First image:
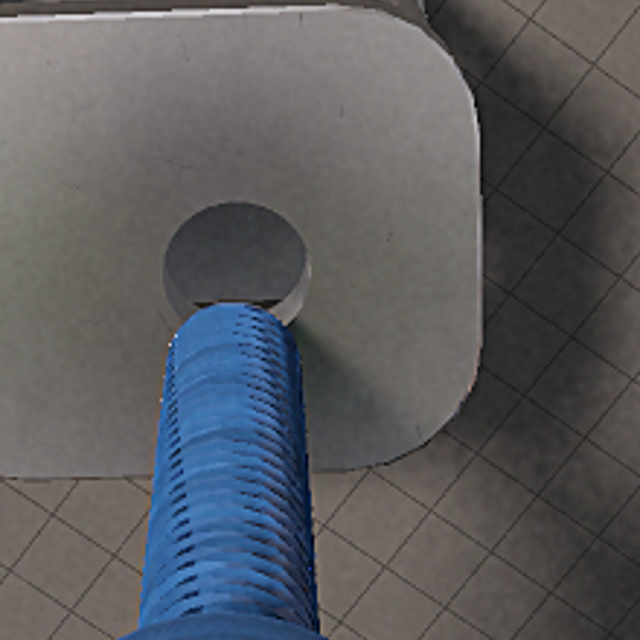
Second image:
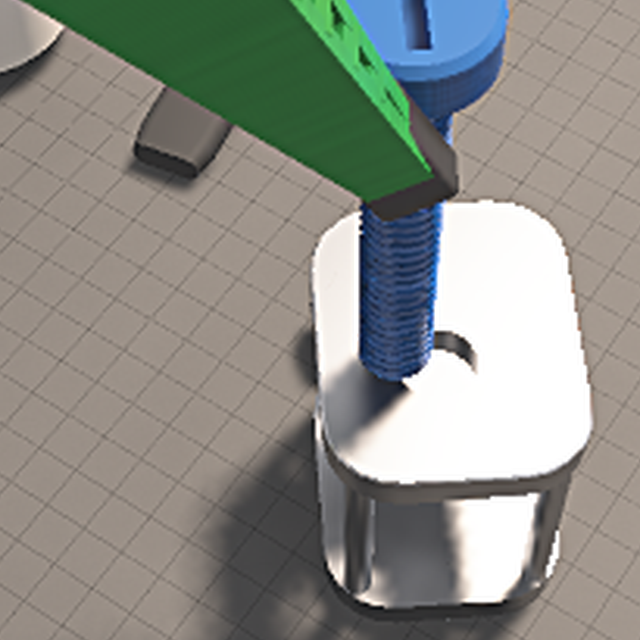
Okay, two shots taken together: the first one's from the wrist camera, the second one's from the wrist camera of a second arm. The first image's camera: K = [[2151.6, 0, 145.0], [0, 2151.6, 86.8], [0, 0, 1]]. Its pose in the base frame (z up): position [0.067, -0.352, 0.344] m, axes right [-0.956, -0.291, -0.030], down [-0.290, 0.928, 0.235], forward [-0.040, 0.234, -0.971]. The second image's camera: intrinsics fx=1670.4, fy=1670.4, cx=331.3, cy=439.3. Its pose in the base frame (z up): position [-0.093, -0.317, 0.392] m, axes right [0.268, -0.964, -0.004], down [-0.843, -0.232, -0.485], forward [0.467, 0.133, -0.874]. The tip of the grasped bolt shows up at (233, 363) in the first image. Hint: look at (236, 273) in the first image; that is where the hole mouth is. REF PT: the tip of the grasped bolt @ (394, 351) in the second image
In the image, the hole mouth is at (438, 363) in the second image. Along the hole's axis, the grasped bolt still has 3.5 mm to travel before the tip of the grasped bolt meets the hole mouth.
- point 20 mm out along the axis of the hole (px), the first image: (239, 353)
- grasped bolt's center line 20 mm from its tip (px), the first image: (231, 454)
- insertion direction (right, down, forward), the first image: [0.03, -0.24, 0.97]
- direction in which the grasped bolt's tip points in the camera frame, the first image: [0.05, -0.23, 0.97]
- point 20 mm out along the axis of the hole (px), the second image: (445, 292)
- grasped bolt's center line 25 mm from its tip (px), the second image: (399, 257)
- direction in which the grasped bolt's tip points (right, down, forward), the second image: [0.00, 0.50, 0.87]
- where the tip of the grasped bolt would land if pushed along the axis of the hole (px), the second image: (394, 362)
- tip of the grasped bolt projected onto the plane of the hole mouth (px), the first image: (233, 349)
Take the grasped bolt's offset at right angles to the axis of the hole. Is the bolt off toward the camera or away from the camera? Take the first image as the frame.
away from the camera
